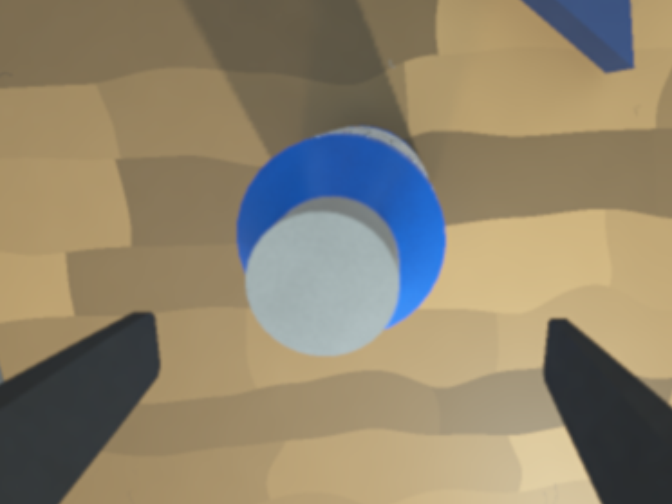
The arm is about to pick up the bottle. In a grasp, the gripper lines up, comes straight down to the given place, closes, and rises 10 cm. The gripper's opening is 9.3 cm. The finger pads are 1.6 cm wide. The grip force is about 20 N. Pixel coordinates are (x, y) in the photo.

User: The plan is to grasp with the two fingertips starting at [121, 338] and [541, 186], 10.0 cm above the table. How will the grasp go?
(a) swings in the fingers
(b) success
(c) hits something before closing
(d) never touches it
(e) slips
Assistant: b
